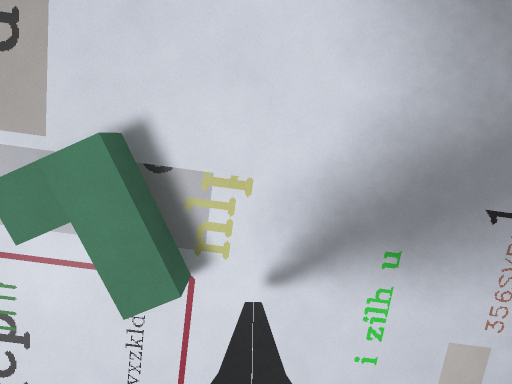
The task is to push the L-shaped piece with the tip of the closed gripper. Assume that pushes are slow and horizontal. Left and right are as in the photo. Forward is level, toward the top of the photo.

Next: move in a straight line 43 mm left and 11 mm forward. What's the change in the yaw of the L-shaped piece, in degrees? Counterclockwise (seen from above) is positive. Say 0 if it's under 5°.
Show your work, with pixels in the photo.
The push goes from (253, 306) to (154, 283).
In the photo, it goes mostly left.
The center of mass is at (102, 217). Projected to the push's height, it's at (97, 220).
The push's line passes below the center of mass.
Pushing left, below the center of mass, turns it clockwise.
Answer: -15
